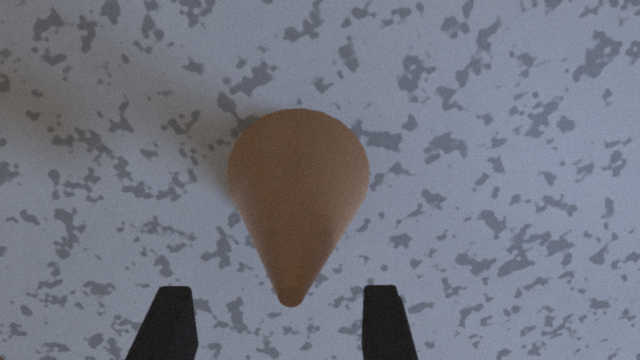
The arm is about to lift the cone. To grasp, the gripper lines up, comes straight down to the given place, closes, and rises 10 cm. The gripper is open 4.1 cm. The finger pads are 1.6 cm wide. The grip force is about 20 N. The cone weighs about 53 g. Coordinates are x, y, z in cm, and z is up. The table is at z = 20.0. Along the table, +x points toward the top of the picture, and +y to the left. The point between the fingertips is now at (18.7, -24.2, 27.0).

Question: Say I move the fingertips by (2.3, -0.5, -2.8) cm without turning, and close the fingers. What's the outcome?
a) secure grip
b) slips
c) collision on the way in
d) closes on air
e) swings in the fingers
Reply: b
